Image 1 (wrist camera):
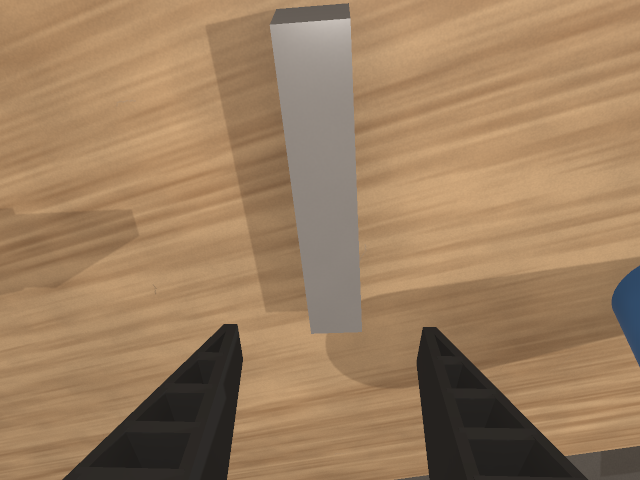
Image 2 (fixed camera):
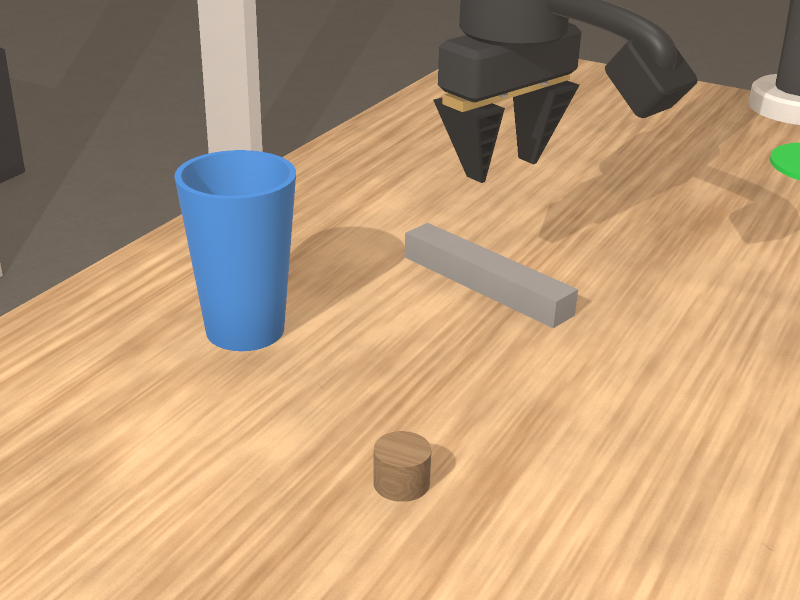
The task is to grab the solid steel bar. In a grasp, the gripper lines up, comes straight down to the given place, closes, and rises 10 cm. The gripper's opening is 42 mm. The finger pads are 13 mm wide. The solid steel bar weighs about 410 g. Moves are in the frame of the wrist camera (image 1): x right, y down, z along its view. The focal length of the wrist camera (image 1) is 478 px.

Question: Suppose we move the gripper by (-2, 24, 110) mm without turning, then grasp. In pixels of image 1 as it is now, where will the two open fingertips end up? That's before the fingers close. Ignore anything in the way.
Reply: (275, 342) and (365, 343)

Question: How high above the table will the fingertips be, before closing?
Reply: 12 mm

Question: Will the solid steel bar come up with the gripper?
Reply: No

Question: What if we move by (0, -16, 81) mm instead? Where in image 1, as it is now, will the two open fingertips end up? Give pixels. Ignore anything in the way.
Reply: (273, 259) and (377, 261)

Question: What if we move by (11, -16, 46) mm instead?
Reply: (297, 265) and (424, 266)

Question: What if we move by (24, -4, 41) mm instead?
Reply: (336, 301) and (467, 303)

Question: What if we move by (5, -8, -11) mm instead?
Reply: (256, 313) and (455, 316)
